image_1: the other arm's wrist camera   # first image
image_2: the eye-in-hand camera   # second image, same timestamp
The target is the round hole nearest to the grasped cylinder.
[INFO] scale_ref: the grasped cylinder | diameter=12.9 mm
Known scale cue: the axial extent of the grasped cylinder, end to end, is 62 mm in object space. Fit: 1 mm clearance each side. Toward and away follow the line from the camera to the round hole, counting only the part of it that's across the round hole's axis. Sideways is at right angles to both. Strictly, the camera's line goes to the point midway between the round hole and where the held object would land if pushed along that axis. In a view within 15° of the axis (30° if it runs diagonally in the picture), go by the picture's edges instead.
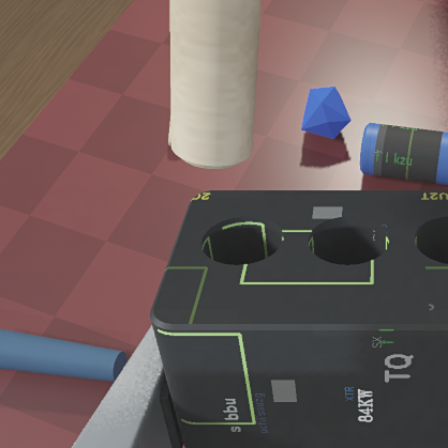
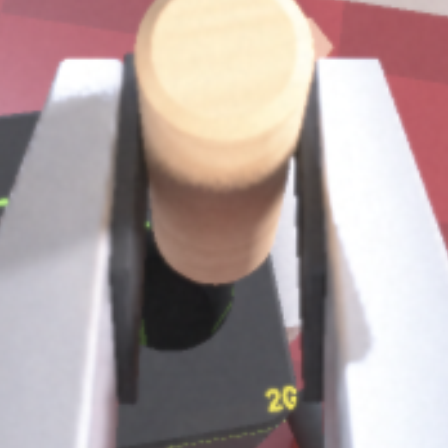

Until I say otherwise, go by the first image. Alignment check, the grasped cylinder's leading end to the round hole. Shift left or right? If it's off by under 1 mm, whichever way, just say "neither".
right
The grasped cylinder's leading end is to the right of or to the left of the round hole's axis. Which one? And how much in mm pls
left, 3 mm
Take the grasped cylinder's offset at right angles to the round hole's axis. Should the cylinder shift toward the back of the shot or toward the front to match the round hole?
Toward the back
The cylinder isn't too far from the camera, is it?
No, it isn't.
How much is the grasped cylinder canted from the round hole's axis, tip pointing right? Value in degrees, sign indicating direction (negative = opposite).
-9
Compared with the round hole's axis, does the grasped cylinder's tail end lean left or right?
right
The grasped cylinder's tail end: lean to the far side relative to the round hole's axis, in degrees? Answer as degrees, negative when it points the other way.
1
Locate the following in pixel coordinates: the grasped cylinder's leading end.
(212, 153)
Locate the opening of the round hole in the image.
(242, 239)
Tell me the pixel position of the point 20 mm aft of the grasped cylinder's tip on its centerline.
(215, 33)
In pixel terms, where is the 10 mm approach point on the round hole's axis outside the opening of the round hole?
(235, 193)
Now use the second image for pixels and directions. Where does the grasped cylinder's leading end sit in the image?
(215, 223)
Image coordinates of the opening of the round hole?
(170, 286)
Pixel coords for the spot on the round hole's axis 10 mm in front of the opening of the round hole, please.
(181, 262)
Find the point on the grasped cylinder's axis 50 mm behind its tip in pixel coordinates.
(222, 93)
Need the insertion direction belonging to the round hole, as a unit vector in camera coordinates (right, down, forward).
[-0.17, 0.44, 0.88]
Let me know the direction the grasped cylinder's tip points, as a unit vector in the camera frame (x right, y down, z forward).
[-0.03, 0.36, 0.93]
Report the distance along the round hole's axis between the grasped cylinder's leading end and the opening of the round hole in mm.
19 mm
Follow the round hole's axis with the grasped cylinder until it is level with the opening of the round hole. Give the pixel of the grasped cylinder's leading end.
(190, 270)
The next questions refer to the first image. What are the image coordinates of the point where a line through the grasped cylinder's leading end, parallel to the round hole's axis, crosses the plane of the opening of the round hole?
(226, 244)
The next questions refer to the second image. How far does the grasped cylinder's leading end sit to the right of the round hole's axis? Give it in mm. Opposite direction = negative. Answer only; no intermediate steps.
1
